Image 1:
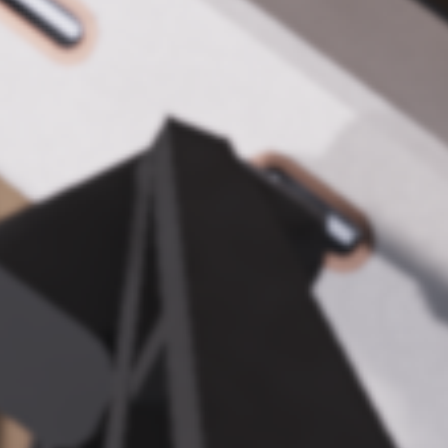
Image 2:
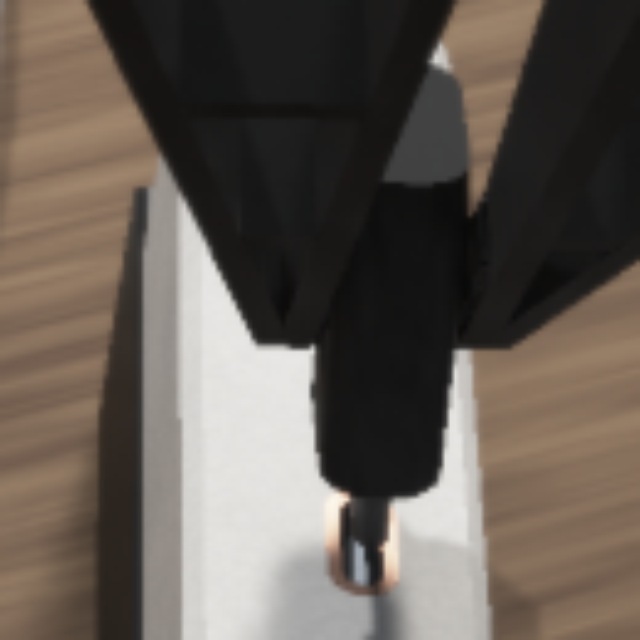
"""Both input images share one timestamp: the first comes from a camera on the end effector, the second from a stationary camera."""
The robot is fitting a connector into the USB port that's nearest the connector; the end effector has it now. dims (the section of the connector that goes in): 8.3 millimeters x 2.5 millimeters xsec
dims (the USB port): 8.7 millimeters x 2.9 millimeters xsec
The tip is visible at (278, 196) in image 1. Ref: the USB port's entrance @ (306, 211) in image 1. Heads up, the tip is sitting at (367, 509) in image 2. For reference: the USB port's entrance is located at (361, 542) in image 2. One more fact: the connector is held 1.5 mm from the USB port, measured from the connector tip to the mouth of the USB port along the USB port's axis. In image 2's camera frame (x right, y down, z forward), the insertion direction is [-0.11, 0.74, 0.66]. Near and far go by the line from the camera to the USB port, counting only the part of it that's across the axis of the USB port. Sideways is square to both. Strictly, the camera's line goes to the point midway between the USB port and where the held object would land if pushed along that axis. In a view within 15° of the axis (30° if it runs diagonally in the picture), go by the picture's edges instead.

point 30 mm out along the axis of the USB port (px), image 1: (102, 307)
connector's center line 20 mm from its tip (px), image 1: (138, 278)
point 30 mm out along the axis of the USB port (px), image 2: (430, 210)
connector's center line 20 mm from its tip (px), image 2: (390, 292)
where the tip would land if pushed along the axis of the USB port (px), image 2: (364, 525)
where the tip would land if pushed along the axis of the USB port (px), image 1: (287, 192)
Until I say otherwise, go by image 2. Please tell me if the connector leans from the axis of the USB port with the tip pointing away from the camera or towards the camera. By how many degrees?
2° away
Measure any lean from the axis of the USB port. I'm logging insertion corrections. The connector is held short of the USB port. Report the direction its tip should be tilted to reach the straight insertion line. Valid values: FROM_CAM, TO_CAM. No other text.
TO_CAM
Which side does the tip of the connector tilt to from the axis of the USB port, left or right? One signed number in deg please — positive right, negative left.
4
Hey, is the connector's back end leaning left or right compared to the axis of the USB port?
left
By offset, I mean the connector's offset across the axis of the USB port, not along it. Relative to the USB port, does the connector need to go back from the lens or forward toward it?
Forward toward the lens, 1.8 mm.
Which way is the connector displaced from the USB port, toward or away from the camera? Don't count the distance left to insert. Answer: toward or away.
away
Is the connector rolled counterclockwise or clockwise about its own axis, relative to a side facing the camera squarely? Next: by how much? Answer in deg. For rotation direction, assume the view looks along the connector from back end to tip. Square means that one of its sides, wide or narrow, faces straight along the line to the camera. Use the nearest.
8° counterclockwise
